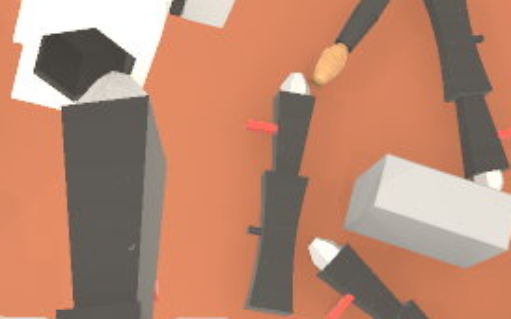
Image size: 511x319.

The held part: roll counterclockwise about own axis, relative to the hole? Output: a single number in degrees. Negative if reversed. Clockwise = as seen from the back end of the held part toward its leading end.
24
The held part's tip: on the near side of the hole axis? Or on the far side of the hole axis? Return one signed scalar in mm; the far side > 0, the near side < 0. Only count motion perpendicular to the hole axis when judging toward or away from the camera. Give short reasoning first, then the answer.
Leading end at (116, 83), hole at (84, 65)
Gap along the axis ≈ 0.4 mm
Pushed straight in, it lands at (116, 81)
Its miss has a component of 9.2 px to the far side
Scale that way ≈ 5.77 px/mm
Offset = 9.2 / 5.77 = 1.6 mm
So: 1.6
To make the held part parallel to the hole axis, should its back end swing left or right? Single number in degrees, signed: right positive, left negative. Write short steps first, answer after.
Leading end at (116, 83)
30 mm back along its center line: (113, 289)
If it were straight, that would be at (83, 281)
The difference has a component of 30.6 px right
At about 9.33 px/mm, that's 30.6 / 9.33 = 3.3 mm
Its back end leans asin(3.3 / 30) = 6° that way, so its leading end points left
So: -6
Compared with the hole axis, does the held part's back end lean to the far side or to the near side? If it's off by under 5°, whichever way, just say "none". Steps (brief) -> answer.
Leading end at (116, 83)
30 mm back along its center line: (113, 289)
If it were straight, that would be at (83, 281)
The difference has a component of 4.5 px to the far side
At about 5.46 px/mm, that's 4.5 / 5.46 = 0.8 mm
Its back end leans asin(0.8 / 30) = 2° that way, so its leading end points to the near side
So: none
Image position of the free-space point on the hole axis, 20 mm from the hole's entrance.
(60, 190)
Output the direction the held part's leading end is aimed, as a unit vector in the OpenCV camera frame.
[-0.02, -0.77, 0.64]
